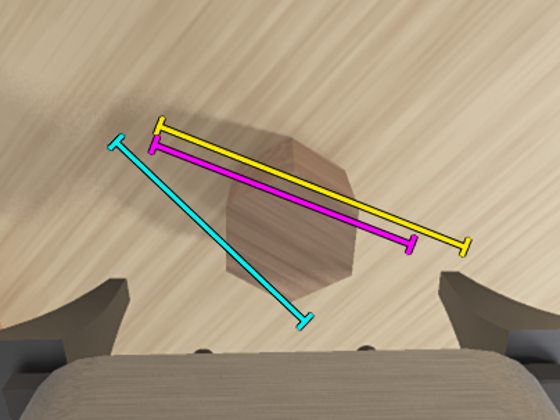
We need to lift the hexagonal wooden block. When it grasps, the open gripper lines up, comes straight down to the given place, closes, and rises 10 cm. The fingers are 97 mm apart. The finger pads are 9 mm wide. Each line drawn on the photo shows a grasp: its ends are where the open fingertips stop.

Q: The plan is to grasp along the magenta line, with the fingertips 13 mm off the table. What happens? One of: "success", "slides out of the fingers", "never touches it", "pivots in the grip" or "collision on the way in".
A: success
